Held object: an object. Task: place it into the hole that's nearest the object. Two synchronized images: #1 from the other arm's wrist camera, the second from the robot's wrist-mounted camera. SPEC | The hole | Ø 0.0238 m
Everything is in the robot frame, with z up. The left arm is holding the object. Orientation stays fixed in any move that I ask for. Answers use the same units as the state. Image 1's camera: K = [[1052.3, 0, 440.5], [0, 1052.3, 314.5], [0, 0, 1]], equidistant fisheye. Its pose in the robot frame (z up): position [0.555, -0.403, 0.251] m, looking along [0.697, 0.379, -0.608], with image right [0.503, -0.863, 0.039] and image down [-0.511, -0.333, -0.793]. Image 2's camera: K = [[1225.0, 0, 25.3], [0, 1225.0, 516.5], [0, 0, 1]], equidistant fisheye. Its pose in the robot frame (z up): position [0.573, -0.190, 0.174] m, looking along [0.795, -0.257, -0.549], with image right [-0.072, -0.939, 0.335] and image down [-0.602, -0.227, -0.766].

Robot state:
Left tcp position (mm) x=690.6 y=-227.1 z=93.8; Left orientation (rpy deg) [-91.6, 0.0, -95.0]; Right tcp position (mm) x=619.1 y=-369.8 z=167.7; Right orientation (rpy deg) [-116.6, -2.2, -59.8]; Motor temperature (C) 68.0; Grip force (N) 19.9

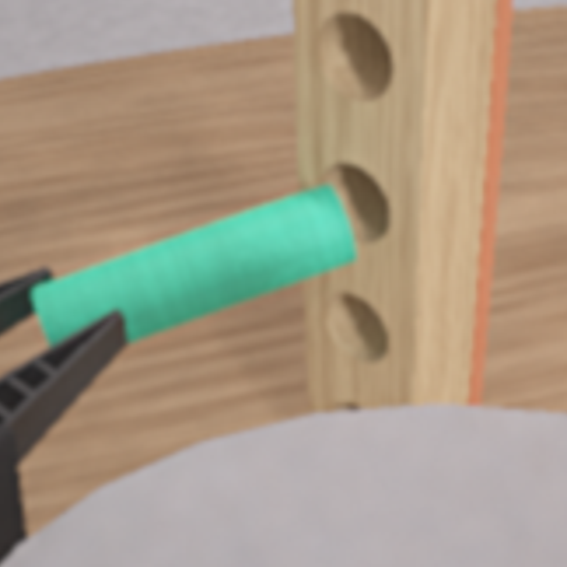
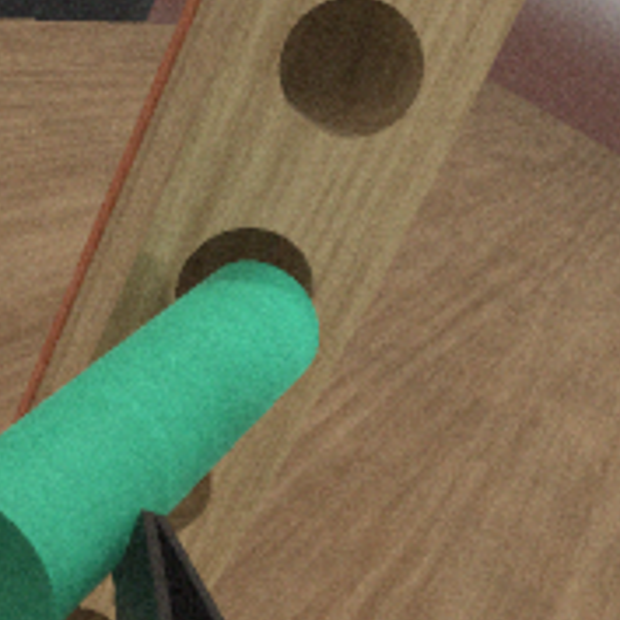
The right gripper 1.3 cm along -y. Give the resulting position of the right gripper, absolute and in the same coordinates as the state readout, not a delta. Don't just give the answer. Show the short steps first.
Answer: Now at x=619.1 y=-369.8 z=167.7
Move by x=0.0 y=-13.0 z=0.0
x: 619.1 + 0.0 = 619.1
y: -369.8 - 13.0 = -382.8
z: 167.7 + 0.0 = 167.7
Final answer: x=619.1 y=-382.8 z=167.7
